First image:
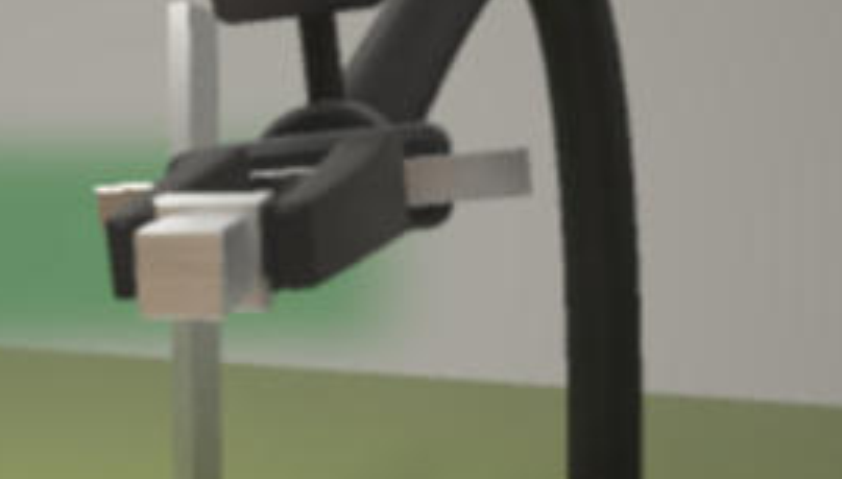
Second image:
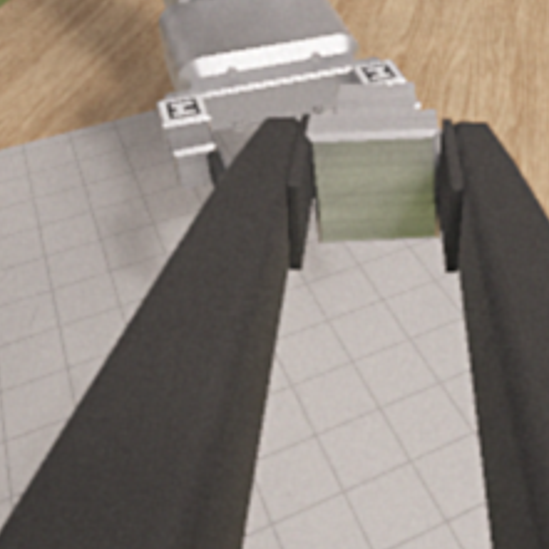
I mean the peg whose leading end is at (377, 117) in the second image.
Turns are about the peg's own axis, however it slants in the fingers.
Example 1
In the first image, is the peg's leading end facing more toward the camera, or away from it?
toward

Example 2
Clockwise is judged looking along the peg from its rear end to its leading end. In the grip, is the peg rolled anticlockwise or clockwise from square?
anticlockwise
